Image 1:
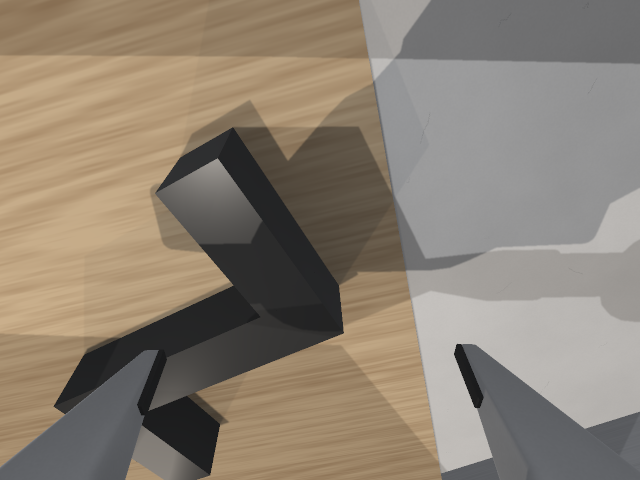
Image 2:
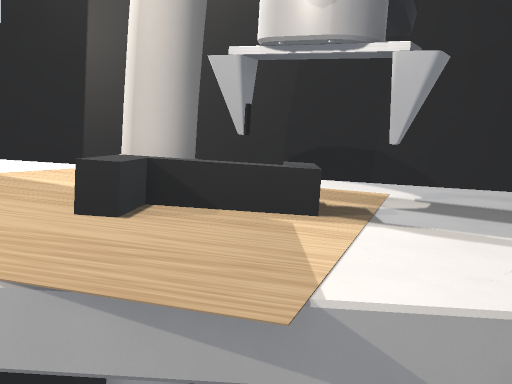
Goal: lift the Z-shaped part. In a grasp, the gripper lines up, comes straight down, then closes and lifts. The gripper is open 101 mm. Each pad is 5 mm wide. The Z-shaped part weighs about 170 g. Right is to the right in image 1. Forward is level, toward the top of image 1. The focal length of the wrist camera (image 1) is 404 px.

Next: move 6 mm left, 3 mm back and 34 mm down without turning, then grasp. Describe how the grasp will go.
It's held firmly, and lifts cleanly.

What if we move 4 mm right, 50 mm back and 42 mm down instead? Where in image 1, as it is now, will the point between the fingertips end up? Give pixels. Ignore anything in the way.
[318, 354]

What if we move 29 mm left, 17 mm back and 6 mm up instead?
[231, 399]

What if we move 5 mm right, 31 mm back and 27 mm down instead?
[322, 351]

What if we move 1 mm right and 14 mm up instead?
[316, 386]

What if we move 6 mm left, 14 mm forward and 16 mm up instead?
[291, 360]
